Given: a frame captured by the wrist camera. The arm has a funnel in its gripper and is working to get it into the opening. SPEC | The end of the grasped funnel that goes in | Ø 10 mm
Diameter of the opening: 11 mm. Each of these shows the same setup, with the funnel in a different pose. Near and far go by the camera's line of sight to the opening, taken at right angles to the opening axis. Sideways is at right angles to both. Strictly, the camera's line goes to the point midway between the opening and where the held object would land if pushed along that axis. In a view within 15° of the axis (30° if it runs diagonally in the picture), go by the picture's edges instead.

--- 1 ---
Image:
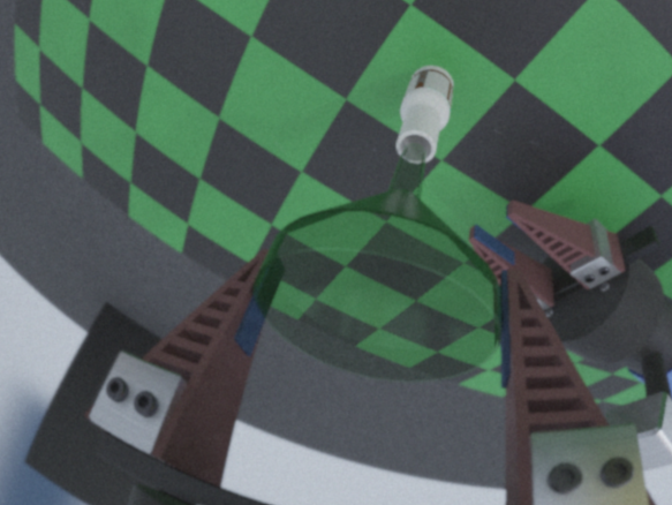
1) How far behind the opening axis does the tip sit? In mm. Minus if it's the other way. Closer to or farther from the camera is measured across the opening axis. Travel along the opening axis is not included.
0.0

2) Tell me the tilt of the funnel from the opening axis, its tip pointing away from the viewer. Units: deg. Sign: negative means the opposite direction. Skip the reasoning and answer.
0

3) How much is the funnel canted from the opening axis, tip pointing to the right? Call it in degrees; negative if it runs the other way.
0

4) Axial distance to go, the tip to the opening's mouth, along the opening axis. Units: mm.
2.9 mm

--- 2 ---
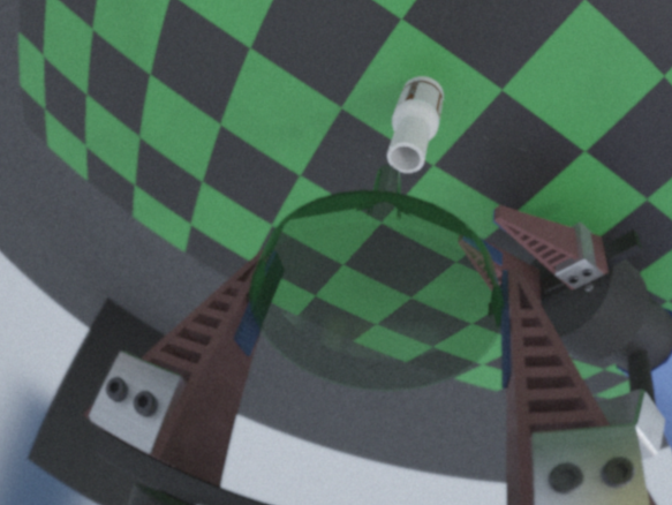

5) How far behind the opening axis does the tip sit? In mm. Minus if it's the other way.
+1.6

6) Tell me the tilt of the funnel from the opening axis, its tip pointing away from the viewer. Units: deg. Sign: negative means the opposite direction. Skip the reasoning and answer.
+13

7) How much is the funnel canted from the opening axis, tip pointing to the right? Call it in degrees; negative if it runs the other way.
-5

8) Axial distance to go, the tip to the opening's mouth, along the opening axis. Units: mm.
9.4 mm

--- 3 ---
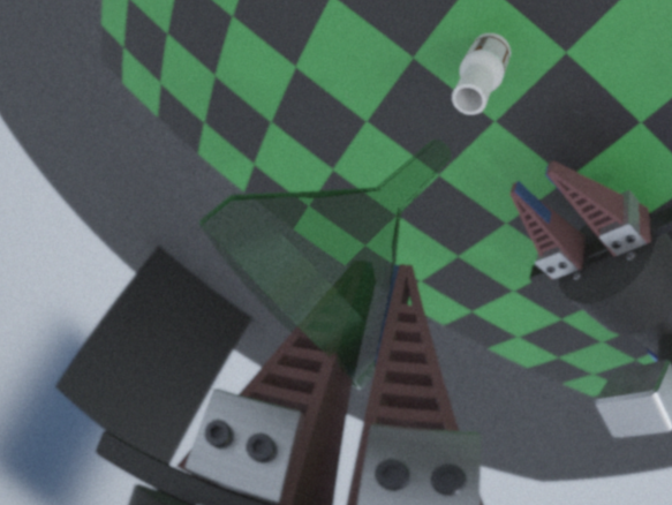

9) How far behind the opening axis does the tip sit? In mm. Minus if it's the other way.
-3.6

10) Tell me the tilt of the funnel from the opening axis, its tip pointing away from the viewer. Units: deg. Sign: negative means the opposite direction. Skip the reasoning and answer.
-13

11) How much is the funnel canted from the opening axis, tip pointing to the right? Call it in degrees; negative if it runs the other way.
+17

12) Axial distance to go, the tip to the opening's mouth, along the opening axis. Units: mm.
38.7 mm

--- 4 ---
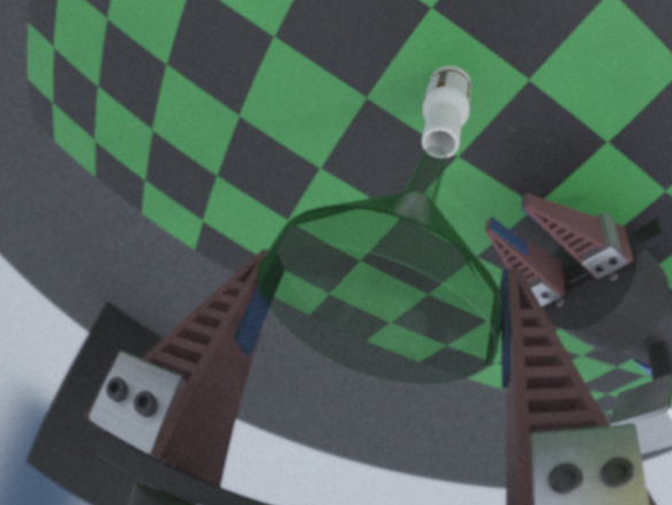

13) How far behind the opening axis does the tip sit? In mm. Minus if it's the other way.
-2.8

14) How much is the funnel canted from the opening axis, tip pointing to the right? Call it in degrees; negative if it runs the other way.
+7

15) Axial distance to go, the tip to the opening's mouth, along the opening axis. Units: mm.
12.2 mm

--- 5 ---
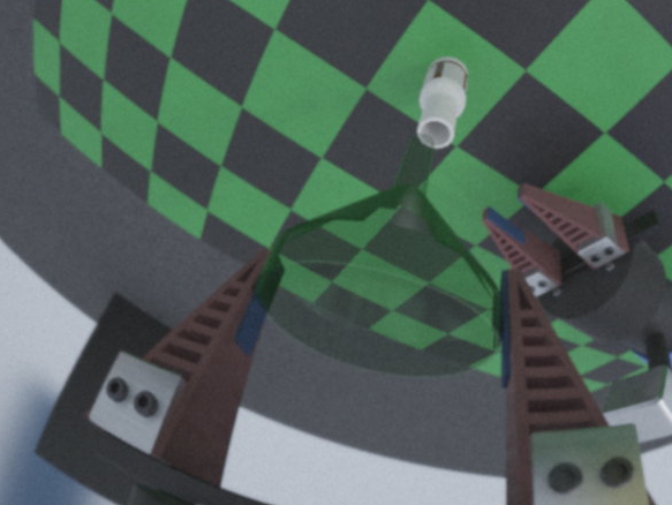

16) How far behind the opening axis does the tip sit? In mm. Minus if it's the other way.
-6.0

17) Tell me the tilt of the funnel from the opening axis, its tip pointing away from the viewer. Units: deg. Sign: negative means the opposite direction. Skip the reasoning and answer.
-3

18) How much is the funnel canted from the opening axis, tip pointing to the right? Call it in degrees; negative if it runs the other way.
+1

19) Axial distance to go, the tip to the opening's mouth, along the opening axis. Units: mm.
15.9 mm

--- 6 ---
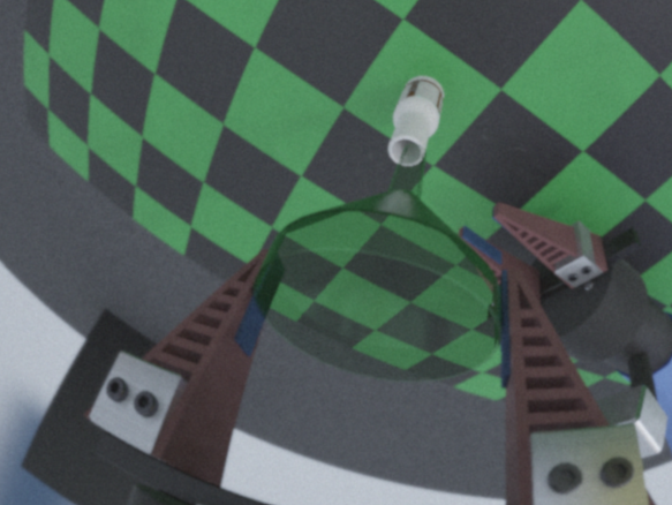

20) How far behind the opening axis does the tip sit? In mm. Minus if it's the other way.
-8.6

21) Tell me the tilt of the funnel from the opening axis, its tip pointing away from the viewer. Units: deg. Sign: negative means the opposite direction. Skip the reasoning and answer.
-1

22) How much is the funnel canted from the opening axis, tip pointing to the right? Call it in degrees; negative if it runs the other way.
0

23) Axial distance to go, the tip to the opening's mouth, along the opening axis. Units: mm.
11.8 mm

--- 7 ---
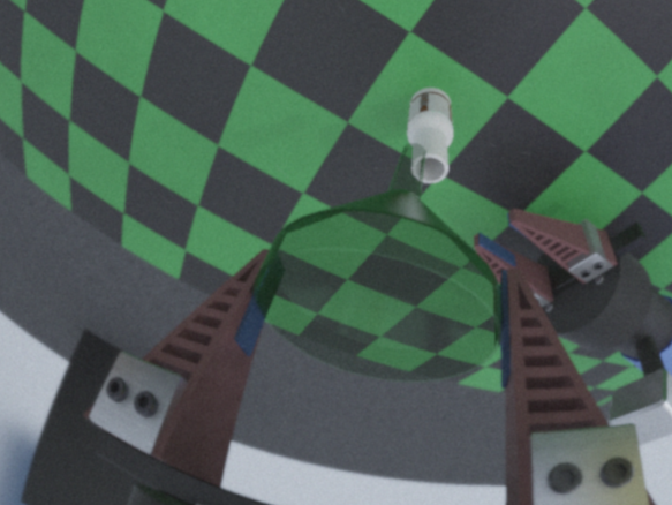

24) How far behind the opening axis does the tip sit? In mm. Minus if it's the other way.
-13.0

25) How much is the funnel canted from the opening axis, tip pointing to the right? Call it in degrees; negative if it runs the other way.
+6

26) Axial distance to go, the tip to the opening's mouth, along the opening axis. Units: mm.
8.2 mm

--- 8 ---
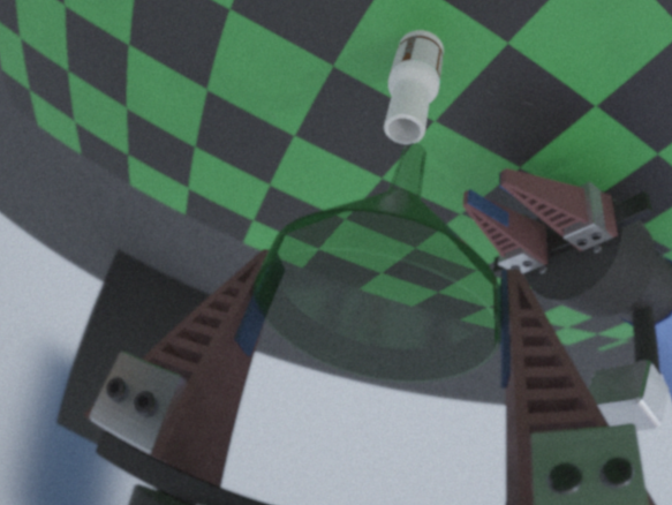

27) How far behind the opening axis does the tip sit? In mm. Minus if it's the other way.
+5.5

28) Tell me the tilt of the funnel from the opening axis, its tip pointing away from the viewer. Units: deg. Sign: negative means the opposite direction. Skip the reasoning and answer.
+11

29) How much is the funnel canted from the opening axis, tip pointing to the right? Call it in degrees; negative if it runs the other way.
+3

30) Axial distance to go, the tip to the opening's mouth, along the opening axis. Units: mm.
4.0 mm
